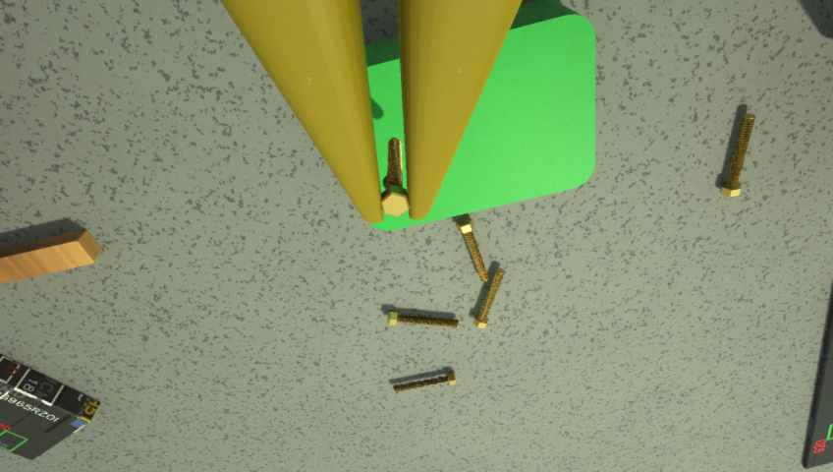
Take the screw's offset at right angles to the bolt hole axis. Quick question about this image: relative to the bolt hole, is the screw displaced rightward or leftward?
It's displaced rightward.
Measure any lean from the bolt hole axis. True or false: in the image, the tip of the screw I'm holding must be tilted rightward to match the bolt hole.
False
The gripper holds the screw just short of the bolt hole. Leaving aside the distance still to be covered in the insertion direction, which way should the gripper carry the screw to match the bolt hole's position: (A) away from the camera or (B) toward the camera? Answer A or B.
A
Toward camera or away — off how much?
13.3 mm toward the camera.
